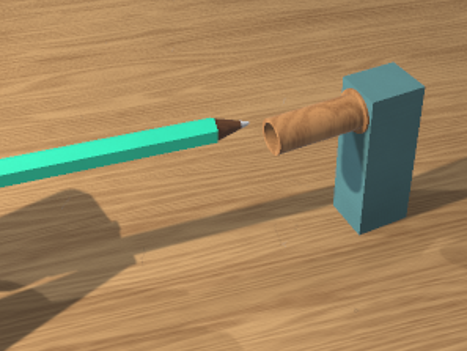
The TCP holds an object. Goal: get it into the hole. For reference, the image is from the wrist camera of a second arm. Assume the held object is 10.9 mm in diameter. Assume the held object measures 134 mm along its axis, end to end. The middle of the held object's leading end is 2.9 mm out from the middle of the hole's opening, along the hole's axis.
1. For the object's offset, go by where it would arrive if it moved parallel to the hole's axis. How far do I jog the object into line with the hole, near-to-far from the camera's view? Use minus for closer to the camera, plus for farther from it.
-10.6 mm
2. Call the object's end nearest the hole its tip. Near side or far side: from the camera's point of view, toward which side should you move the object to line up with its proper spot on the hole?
Near side
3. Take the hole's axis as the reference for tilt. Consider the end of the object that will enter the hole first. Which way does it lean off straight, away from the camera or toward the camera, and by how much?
Toward the camera, 5°
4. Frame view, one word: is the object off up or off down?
up
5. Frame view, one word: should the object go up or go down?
down
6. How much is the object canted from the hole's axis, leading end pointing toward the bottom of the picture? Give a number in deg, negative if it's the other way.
5
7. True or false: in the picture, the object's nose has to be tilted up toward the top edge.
True
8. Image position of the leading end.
[248, 122]
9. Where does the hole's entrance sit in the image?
[271, 136]
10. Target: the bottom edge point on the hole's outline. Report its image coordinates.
[275, 151]
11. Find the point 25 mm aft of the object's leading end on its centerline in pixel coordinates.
[188, 135]
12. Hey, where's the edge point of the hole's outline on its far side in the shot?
[265, 138]
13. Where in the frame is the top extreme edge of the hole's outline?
[266, 122]
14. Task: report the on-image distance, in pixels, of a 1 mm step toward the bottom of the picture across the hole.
2.6
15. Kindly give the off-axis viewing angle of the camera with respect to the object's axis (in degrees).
73
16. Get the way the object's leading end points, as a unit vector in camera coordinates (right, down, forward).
[0.95, -0.16, 0.27]
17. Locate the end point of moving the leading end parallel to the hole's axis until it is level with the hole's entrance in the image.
[255, 121]
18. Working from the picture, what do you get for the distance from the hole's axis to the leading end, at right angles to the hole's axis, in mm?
13.0
